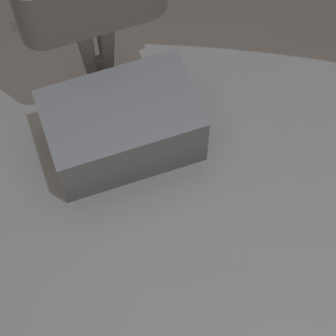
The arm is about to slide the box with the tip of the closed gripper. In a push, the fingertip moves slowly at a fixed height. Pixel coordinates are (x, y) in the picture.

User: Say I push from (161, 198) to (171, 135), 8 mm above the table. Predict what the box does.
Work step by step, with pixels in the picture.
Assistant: In the picture, it goes mostly up.
The center of mass is at (121, 126). Projected to the push's height, it's at (123, 138).
The push's line passes right of the center of mass.
Pushing up, right of the center of mass, turns it counterclockwise.
Answer: It slides, and turns counterclockwise by about 25° (seen from above).
